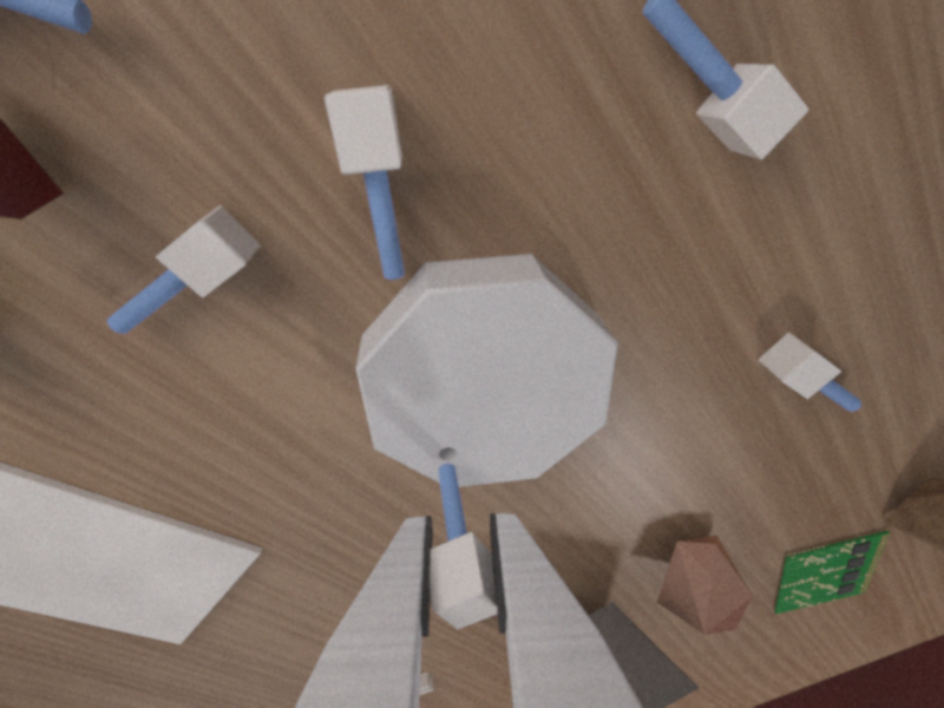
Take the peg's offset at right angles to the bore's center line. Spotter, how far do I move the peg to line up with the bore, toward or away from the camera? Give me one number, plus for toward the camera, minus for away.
+3 mm
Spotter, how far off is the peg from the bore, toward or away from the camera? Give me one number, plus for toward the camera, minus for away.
-3 mm
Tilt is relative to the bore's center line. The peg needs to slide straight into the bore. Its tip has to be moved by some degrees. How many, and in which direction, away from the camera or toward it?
4 degrees, away from the camera.
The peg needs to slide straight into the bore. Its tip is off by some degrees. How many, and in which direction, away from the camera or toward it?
4 degrees, toward the camera.
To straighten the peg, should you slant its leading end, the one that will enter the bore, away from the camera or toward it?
away
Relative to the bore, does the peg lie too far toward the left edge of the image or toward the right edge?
It lies too far toward the left edge.
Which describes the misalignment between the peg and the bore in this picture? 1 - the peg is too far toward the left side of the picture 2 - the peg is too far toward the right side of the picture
1
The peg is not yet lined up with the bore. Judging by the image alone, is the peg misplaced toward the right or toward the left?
Toward the left
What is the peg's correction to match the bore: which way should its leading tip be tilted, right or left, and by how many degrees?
Right, 4 degrees
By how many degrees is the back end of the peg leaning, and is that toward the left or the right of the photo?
4°, toward the right.
